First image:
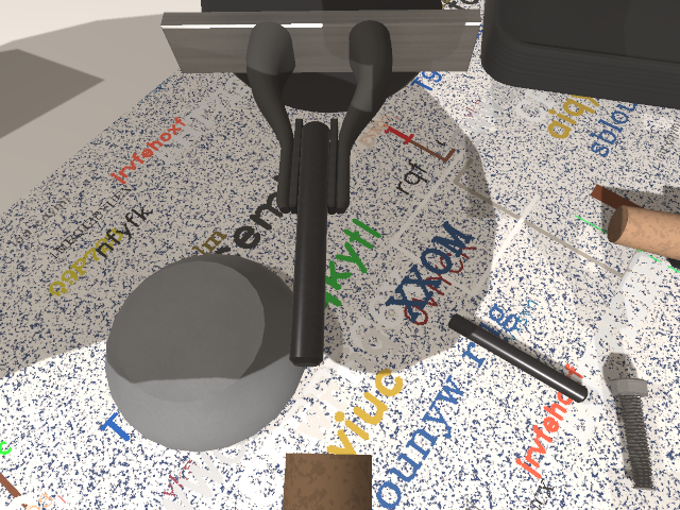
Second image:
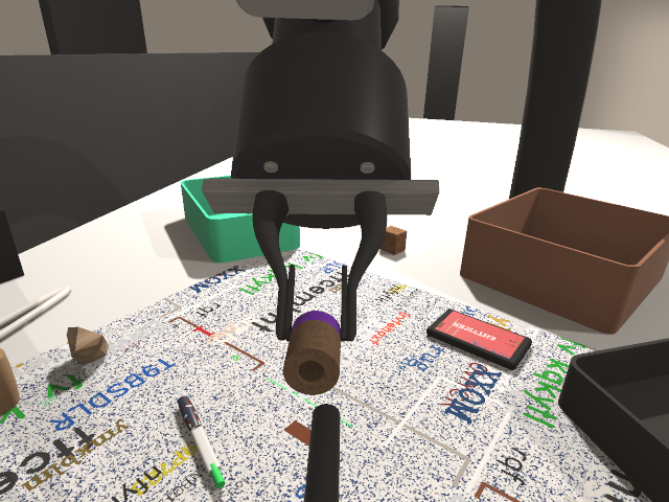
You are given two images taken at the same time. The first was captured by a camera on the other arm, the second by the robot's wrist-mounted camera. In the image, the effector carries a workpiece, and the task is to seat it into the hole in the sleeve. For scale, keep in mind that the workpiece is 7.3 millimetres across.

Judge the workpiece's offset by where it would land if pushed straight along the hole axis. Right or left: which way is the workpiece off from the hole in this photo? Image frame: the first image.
It's off to the left.
